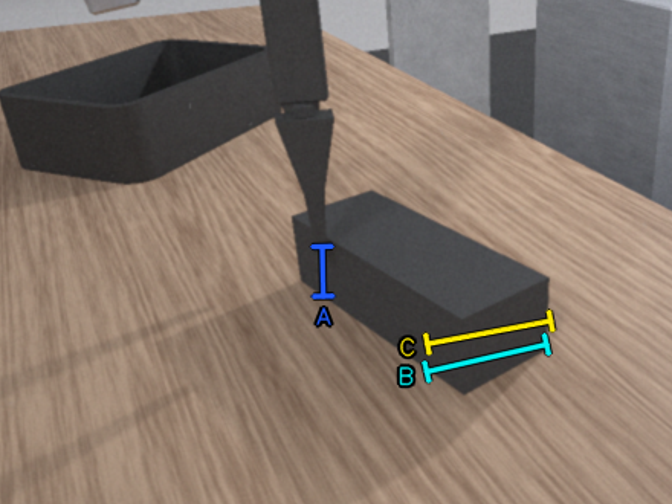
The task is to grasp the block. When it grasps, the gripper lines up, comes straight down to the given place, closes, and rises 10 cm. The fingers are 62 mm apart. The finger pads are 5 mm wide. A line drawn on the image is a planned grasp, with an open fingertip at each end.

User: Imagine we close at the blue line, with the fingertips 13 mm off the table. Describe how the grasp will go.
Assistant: It slips out as the fingers close.
